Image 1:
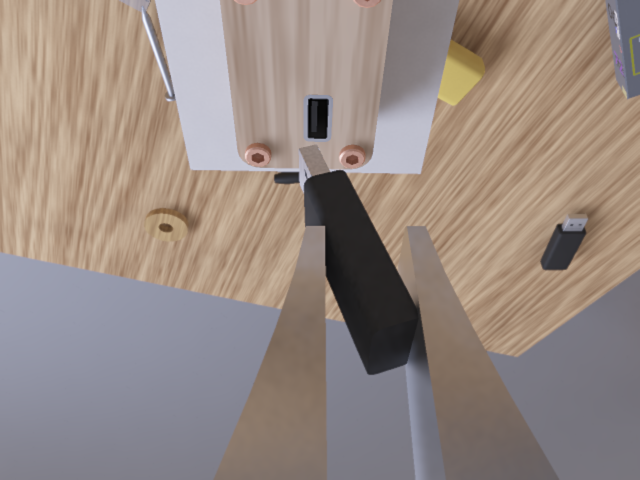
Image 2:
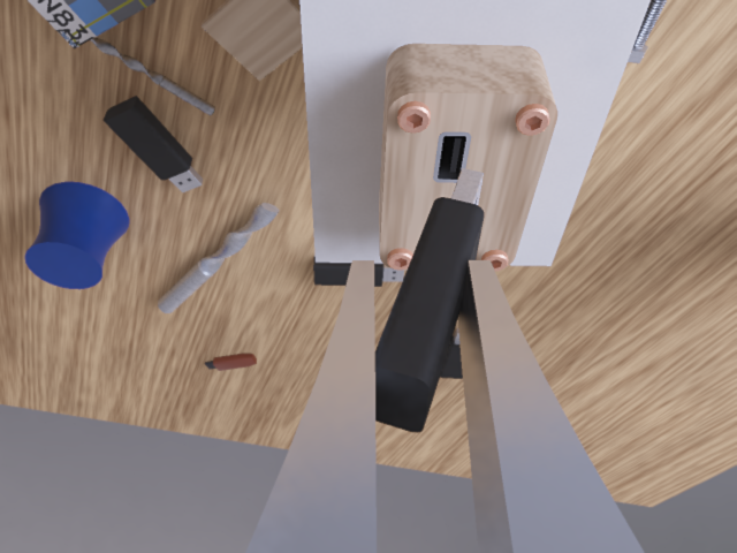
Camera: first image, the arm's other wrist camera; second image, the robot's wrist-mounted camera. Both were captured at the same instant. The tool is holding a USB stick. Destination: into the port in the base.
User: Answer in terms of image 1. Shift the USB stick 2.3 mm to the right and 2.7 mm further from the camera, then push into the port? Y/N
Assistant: No. That move goes the wrong way. Swing the USB stick's back end 19 degrees to the left, pivoting on its tip. Shift the USB stick 2.3 mm to the right and 2.7 mm nearer to the camera. Then guide it straight in.
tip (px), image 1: [307, 164]
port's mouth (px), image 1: [317, 119]
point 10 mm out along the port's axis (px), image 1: [317, 146]
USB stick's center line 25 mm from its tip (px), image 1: [344, 242]
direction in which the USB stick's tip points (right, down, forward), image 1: [-0.32, -0.74, 0.60]
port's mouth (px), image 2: [451, 158]
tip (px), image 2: [469, 191]
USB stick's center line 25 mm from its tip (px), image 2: [438, 280]
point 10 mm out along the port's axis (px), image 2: [455, 189]
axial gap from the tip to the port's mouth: 13.6 mm
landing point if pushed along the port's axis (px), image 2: [463, 148]
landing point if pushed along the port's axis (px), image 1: [308, 127]
